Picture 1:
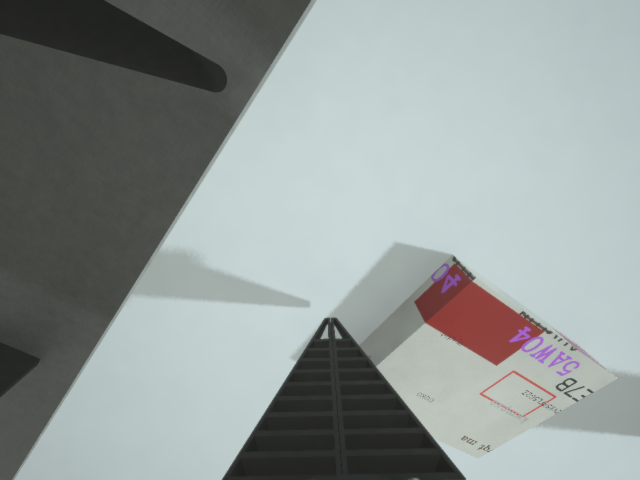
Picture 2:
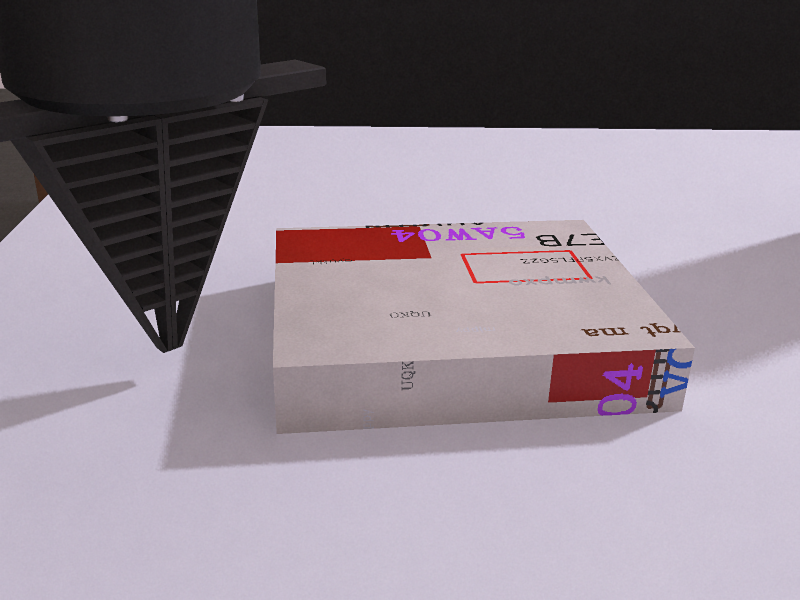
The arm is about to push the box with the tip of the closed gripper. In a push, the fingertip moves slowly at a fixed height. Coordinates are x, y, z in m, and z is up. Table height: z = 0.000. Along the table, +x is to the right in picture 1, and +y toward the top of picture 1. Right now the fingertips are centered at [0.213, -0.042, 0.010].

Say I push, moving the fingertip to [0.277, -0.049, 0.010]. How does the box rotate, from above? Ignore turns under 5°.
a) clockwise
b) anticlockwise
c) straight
a
